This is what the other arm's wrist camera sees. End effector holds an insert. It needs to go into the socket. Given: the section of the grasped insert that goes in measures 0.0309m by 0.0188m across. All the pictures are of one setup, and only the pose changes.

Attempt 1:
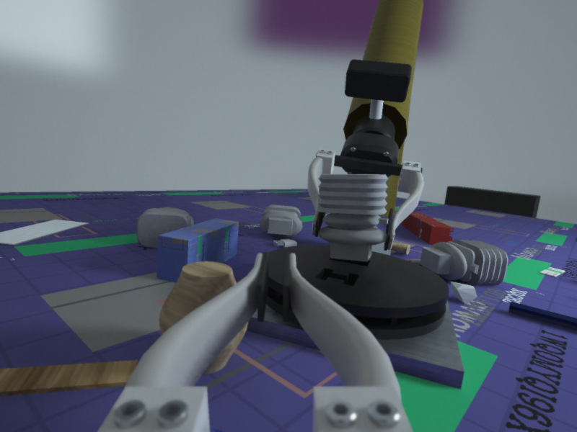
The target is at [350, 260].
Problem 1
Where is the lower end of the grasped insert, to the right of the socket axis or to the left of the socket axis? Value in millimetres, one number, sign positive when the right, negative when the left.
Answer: 0.7
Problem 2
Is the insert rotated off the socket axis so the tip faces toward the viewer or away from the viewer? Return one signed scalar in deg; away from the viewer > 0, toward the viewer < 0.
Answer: -1

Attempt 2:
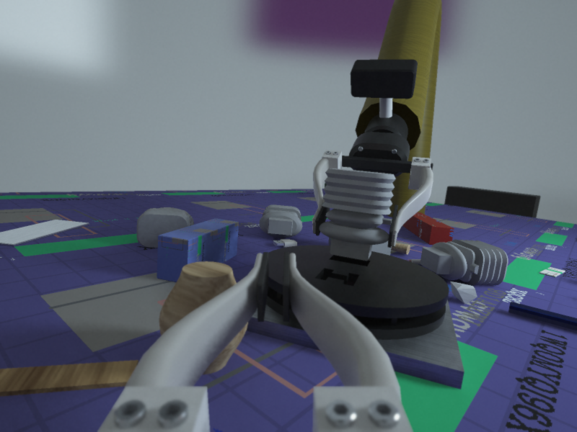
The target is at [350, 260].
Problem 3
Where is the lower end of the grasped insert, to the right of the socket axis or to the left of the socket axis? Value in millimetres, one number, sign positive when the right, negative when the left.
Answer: 0.0
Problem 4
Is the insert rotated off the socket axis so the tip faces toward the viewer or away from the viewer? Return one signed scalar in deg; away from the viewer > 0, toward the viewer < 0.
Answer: 0

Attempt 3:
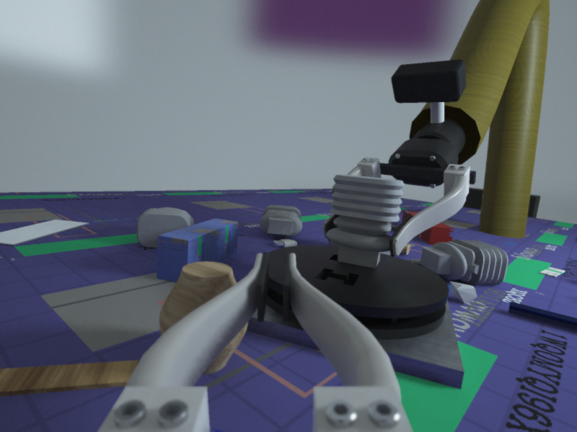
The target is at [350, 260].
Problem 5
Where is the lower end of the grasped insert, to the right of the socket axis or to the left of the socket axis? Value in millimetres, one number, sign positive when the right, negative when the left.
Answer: 7.1
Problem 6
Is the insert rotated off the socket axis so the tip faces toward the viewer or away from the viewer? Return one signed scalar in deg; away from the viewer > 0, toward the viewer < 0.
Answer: 0

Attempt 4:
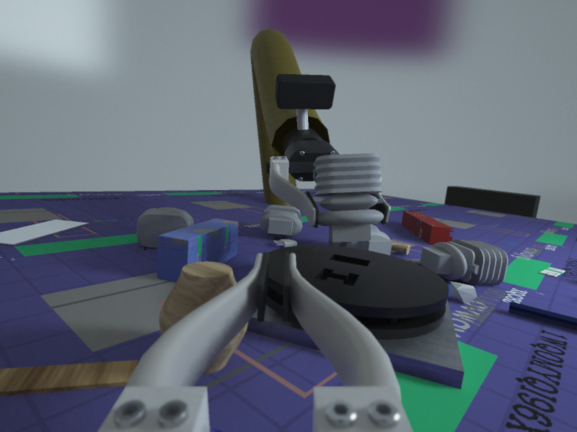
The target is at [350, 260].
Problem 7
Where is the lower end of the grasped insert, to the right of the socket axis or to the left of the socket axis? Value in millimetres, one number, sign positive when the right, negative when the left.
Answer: -2.2
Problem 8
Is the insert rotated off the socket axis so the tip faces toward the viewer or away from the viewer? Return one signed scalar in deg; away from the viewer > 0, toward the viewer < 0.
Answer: -8

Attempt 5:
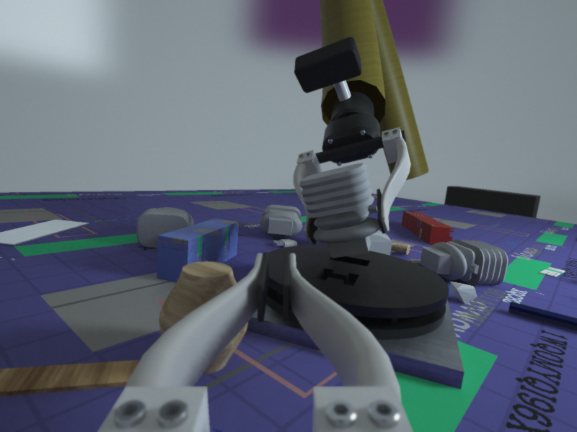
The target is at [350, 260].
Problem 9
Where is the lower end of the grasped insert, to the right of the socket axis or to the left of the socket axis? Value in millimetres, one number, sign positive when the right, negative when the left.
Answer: 0.6
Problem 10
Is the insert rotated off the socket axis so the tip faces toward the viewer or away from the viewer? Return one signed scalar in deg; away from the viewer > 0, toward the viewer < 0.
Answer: 7

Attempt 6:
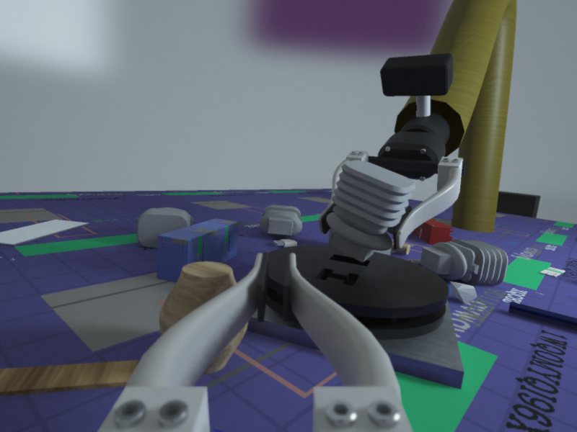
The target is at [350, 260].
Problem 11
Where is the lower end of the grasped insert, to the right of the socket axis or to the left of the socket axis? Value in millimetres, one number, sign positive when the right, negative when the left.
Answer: 0.0
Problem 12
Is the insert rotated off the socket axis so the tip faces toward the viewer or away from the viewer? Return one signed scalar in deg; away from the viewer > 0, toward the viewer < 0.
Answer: 14

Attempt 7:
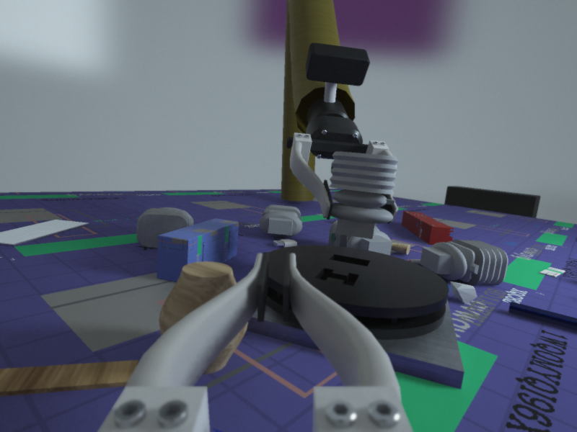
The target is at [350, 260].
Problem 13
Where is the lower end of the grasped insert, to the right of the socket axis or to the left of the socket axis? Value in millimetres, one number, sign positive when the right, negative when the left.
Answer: 1.9
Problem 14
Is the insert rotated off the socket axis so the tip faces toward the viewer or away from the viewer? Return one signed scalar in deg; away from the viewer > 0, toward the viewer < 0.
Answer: -1

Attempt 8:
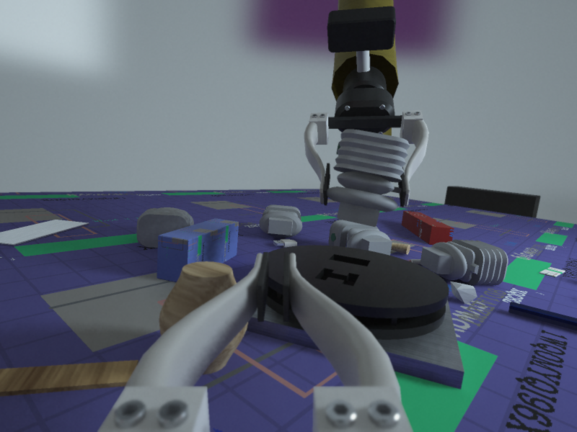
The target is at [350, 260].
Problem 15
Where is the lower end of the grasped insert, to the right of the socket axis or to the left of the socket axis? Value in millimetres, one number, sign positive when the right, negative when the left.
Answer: 0.9
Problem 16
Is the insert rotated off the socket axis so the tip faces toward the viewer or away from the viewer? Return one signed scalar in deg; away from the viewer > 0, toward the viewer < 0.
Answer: -8
